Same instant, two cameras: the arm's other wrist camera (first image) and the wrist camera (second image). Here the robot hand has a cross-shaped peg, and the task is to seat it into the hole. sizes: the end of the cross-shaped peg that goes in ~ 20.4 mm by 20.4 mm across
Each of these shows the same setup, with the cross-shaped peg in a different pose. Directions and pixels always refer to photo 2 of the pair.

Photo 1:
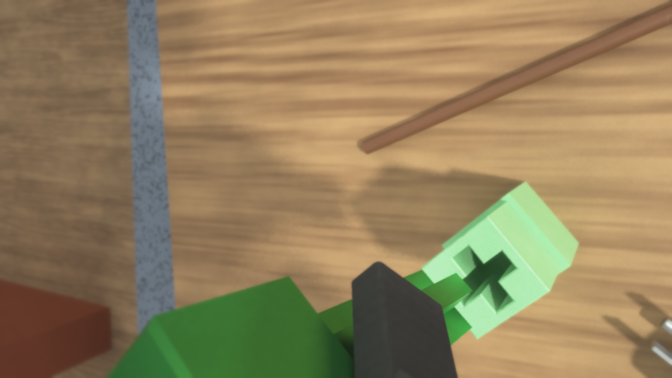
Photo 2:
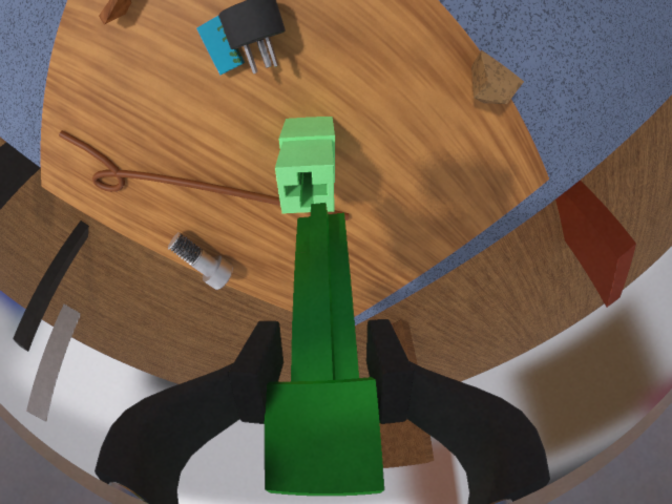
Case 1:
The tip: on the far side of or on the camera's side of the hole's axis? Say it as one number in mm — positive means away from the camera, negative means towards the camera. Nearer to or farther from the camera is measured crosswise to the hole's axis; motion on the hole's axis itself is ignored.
2
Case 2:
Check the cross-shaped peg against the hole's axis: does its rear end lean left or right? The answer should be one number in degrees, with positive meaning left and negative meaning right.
-0.2
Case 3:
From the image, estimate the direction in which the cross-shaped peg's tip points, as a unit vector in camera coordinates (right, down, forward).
[-0.05, -0.79, 0.62]

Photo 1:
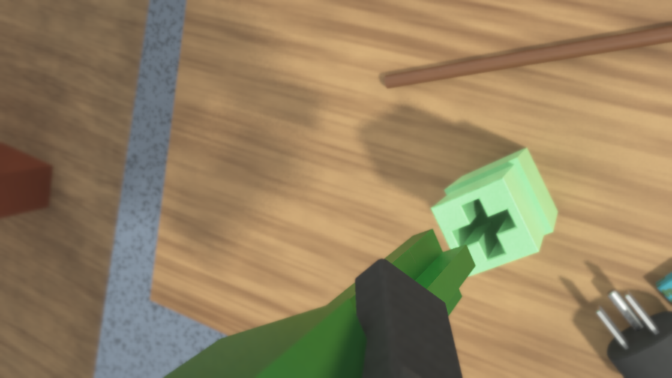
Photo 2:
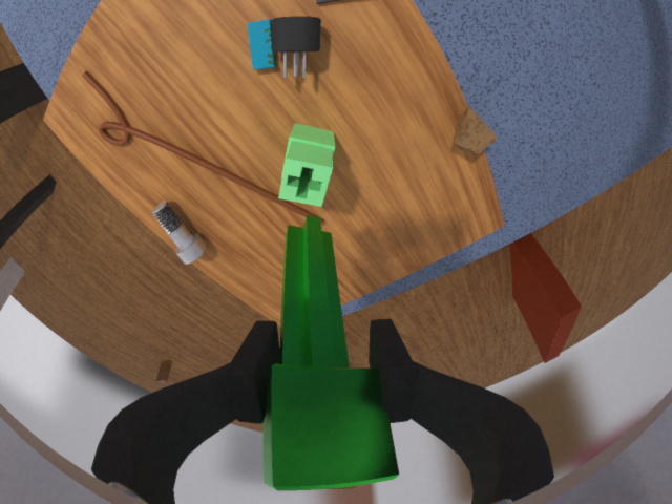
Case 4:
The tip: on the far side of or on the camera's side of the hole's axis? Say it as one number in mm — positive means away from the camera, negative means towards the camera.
3
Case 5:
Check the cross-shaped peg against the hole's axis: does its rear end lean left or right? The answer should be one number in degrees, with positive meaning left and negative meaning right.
-3.2
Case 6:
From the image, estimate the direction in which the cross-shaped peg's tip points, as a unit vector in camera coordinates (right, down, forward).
[-0.10, -0.67, 0.73]

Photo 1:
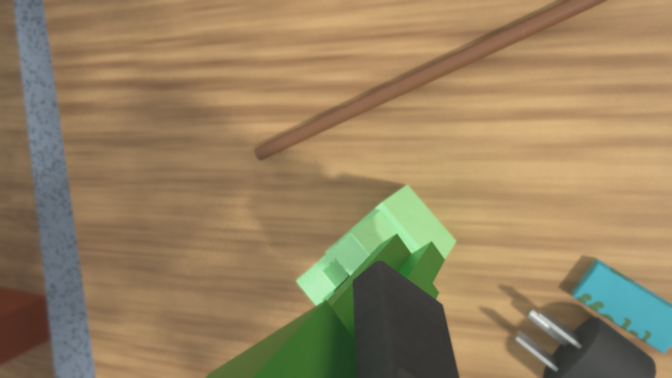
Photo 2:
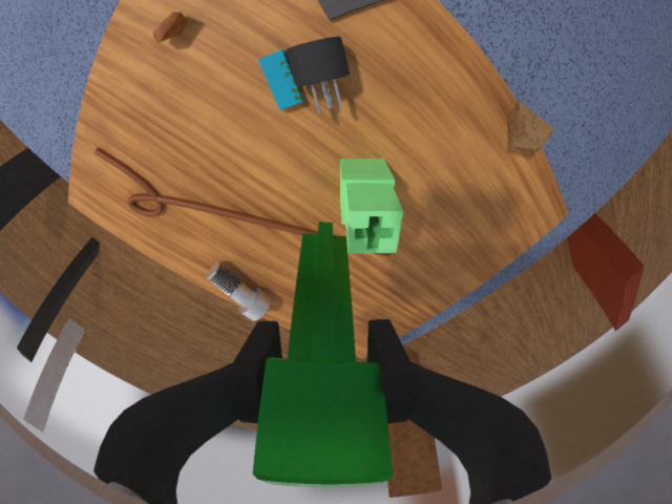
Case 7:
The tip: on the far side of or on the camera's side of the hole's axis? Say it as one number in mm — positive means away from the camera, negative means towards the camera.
-8
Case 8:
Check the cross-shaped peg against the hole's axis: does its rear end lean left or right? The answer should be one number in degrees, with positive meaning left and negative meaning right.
0.0
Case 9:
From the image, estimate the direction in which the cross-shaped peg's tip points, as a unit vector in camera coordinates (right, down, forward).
[-0.02, -0.62, 0.79]

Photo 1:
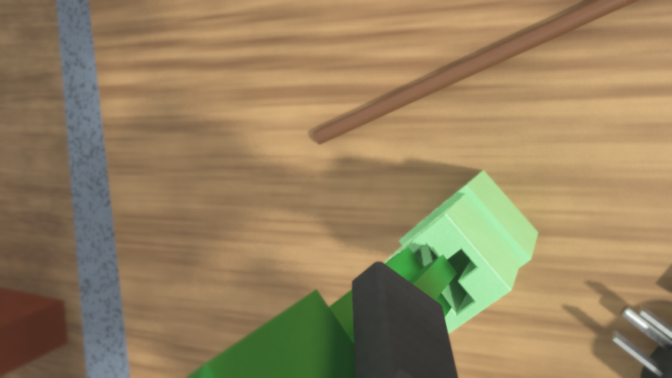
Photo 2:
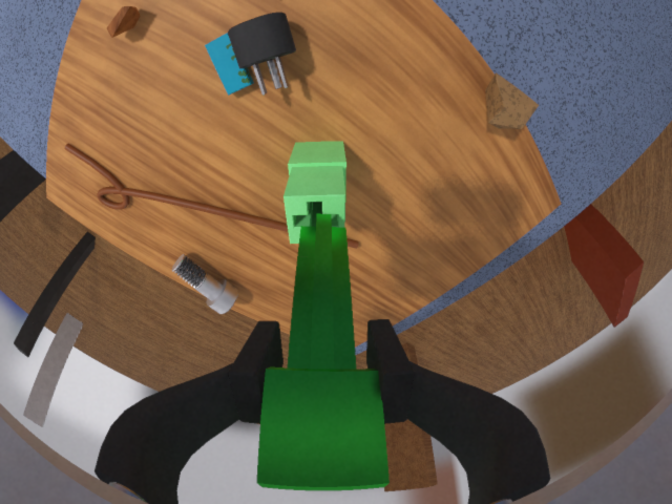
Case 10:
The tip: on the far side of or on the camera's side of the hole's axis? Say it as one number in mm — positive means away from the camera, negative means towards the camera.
3
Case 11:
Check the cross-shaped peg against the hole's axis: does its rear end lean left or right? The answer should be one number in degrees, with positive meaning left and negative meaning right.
-0.2
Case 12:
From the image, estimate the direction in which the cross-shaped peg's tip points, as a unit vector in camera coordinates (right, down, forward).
[-0.02, -0.69, 0.72]

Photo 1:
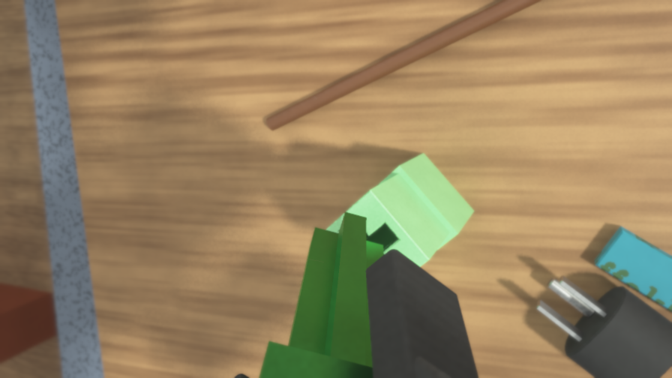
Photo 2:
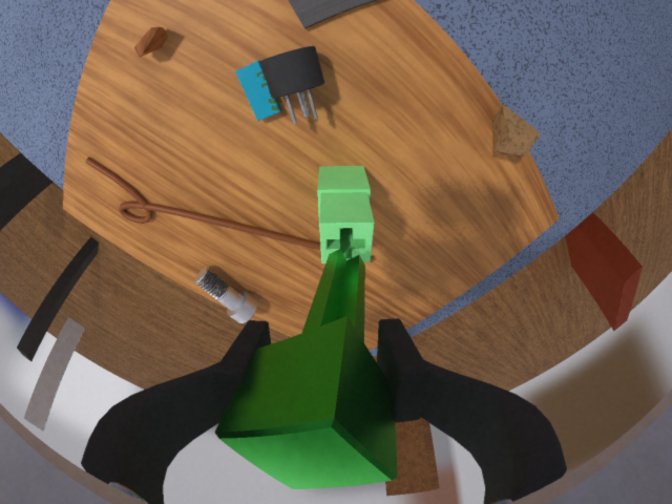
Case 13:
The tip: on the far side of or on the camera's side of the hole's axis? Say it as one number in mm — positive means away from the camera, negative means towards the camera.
5
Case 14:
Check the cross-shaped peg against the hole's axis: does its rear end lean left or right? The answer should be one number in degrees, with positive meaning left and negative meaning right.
5.4
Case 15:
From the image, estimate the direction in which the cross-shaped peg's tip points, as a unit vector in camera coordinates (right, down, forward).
[0.10, -0.35, 0.93]
